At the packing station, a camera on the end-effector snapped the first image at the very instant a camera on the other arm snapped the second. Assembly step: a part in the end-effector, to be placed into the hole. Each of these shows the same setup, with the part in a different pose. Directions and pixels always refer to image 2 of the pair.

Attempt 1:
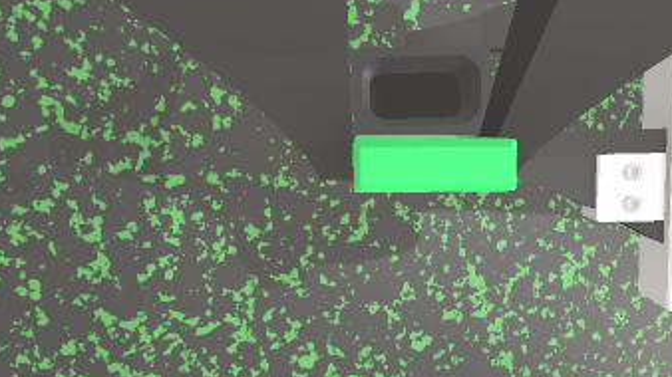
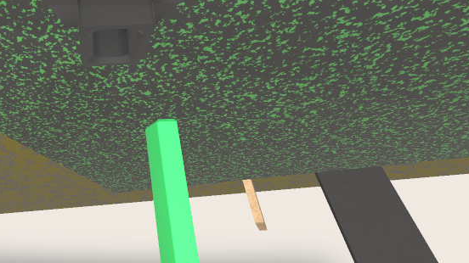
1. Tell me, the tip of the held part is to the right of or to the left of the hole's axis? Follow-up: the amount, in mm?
Right, 12 mm

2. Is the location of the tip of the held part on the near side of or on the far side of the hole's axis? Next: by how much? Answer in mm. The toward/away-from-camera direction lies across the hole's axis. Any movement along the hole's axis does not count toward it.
Far side, 9 mm

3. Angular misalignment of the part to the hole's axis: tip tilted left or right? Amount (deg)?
Left, 1 degree

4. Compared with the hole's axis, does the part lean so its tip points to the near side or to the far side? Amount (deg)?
0 degrees
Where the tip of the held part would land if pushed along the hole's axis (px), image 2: (150, 55)
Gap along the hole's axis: 23 mm

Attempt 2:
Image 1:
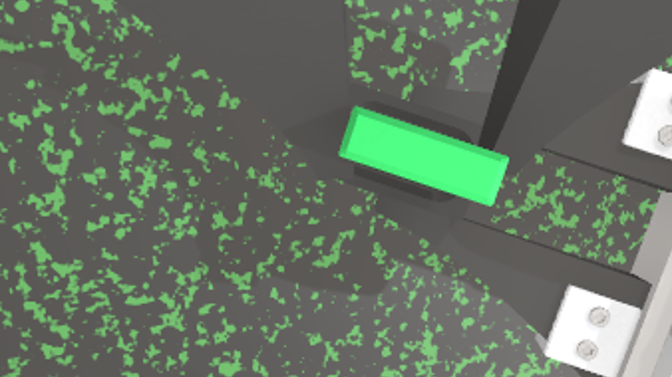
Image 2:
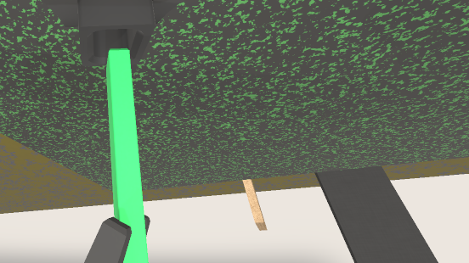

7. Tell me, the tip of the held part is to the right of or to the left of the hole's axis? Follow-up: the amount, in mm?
Right, 1 mm

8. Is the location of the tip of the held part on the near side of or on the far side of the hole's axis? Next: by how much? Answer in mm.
Near side, 2 mm

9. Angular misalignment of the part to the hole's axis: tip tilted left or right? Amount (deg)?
0 degrees

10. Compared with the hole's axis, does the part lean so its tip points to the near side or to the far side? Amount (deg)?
0 degrees
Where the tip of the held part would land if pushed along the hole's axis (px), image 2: (115, 46)
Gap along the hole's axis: 4 mm

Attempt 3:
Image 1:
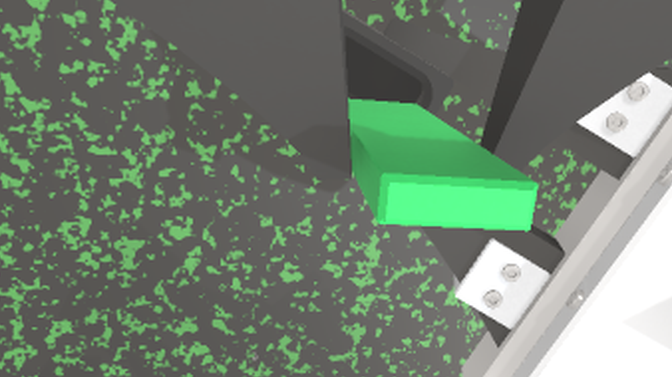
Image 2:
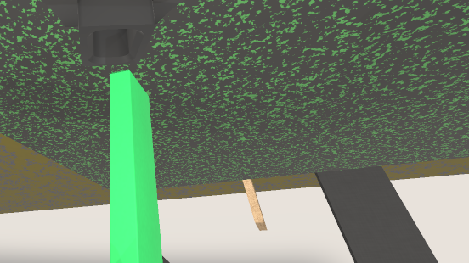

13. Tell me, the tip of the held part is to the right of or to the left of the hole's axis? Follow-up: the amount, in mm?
Right, 4 mm

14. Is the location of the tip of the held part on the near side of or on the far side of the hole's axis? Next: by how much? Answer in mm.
Near side, 4 mm

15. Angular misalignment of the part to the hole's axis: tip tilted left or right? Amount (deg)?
Right, 3 degrees

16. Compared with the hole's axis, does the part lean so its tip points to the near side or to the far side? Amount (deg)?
Far side, 11 degrees
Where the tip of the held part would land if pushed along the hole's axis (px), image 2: (126, 43)
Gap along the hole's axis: 13 mm

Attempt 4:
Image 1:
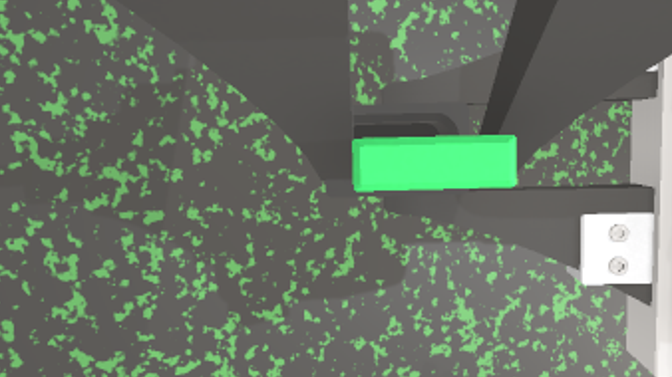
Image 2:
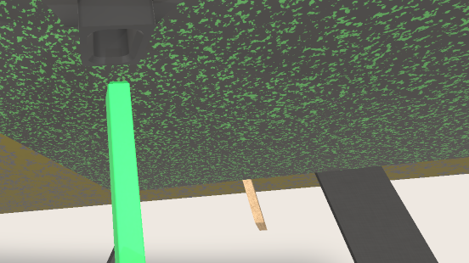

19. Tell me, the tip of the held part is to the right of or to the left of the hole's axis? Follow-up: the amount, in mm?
0 mm

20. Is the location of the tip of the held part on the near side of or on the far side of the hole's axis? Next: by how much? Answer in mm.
0 mm

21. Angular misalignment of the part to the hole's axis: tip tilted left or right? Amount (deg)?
0 degrees

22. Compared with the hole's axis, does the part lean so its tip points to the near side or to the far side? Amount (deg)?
0 degrees
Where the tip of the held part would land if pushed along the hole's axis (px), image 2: (113, 48)
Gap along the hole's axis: 13 mm

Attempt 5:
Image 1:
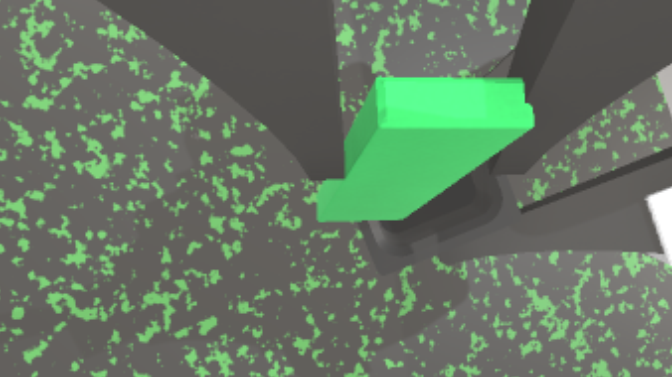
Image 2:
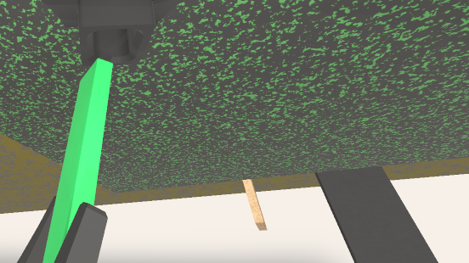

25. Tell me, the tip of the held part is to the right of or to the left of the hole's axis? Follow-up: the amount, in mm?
Left, 6 mm

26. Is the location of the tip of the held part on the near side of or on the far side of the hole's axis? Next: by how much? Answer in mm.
Far side, 14 mm

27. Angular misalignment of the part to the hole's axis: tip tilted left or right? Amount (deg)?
Right, 10 degrees

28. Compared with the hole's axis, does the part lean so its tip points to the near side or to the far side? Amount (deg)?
Far side, 16 degrees
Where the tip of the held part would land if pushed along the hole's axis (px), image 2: (95, 64)
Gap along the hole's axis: 3 mm

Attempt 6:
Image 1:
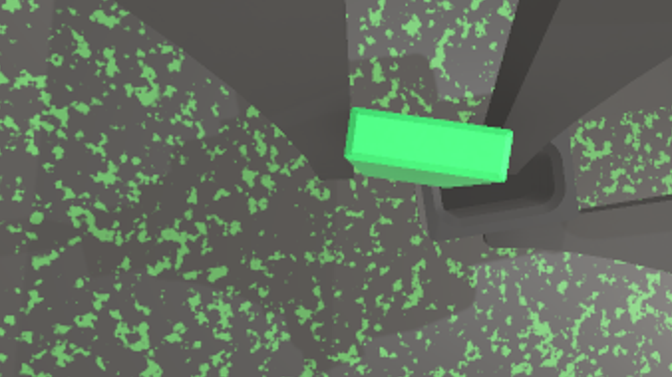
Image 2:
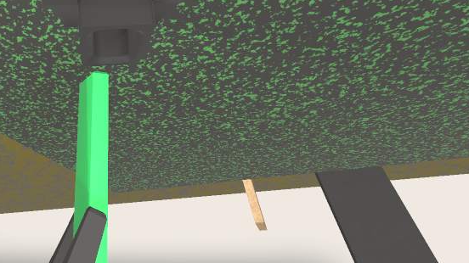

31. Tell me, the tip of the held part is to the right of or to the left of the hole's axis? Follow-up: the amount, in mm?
Left, 8 mm

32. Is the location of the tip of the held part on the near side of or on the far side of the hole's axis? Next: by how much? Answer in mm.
Far side, 19 mm

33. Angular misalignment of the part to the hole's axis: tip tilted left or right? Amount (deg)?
Right, 4 degrees

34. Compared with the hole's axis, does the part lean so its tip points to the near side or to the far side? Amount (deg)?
Near side, 1 degree
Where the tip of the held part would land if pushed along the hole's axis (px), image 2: (92, 68)
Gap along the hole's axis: 4 mm
